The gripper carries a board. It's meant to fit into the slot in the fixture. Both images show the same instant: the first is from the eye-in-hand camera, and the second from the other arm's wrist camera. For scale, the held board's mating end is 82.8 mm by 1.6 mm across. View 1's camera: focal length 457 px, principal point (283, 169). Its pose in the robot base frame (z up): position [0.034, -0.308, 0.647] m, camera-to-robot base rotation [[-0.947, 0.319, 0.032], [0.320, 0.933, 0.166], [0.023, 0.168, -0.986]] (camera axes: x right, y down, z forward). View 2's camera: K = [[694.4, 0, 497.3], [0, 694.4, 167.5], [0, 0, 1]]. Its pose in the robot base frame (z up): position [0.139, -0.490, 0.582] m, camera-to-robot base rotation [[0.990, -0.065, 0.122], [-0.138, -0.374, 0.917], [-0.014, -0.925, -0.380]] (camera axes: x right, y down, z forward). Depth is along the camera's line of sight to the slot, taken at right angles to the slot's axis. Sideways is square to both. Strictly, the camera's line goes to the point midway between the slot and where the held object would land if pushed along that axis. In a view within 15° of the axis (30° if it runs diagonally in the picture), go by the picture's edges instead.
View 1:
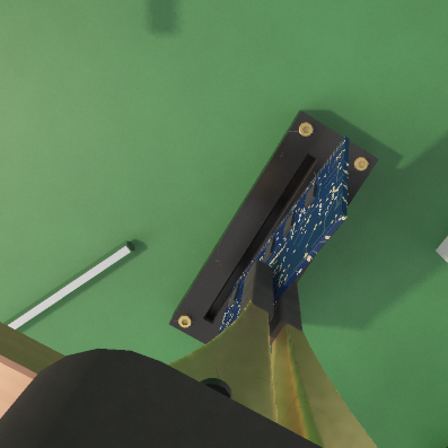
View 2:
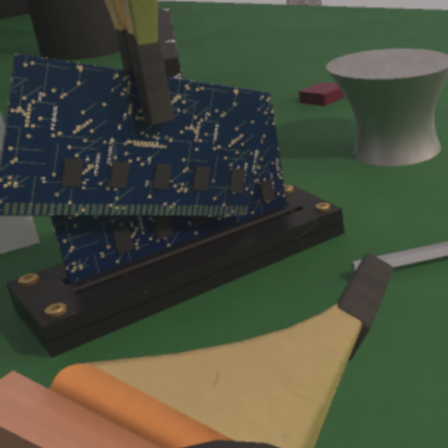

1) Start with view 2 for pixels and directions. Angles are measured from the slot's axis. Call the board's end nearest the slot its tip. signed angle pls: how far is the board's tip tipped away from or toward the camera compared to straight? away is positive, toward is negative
-9°
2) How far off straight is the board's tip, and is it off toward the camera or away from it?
9°, toward the camera
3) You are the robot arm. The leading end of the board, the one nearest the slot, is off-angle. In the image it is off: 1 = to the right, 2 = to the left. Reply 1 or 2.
2
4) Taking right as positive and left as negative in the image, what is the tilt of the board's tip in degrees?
-19°
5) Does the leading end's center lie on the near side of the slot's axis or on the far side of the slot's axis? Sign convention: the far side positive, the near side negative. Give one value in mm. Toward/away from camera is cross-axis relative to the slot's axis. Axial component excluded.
-4.8
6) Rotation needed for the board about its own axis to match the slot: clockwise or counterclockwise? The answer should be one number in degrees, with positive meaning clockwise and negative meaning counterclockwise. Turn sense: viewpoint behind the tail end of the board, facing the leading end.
0
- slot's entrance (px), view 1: (259, 240)
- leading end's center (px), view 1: (285, 219)
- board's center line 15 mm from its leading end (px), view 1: (279, 243)
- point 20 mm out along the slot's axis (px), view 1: (257, 257)
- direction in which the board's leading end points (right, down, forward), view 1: [0.14, -0.47, 0.87]
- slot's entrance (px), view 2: (200, 244)
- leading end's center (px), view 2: (138, 215)
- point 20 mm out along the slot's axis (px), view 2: (190, 195)
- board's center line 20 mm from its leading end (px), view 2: (146, 158)
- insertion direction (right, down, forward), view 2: [0.01, 0.93, 0.38]
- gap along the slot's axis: 18.4 mm
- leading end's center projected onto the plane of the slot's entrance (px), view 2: (149, 262)
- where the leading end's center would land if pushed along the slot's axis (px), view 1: (284, 207)
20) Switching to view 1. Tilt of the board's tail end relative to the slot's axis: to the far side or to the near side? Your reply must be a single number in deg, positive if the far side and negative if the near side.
19
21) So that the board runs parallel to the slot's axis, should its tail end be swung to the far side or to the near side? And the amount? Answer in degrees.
near side, 19 deg
